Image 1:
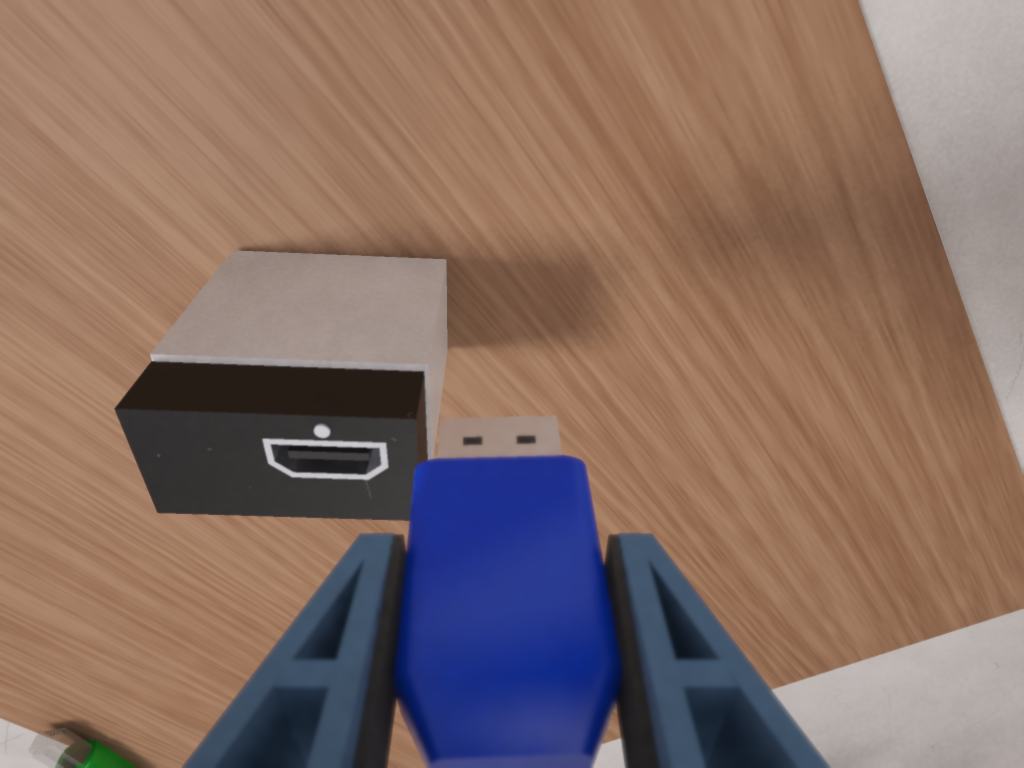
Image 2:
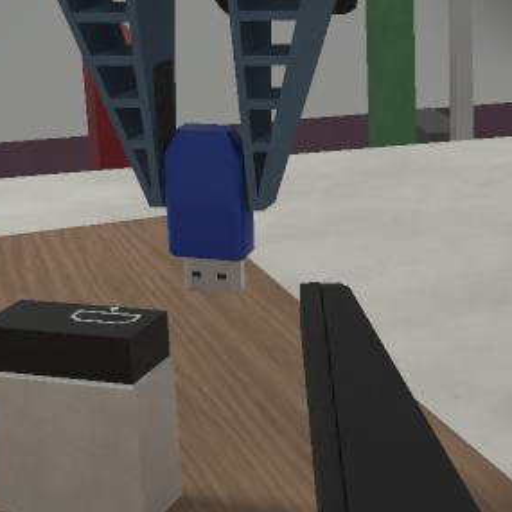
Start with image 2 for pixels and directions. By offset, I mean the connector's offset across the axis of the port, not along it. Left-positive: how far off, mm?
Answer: -25.7 mm

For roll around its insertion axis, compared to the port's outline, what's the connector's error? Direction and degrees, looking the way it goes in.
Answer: Counterclockwise 3°

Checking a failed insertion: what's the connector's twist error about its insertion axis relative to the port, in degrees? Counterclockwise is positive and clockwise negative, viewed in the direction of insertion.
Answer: 3°

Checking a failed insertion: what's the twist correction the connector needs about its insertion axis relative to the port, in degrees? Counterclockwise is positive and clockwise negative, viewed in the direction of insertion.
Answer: -3°

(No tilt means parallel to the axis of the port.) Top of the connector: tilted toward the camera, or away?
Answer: Toward
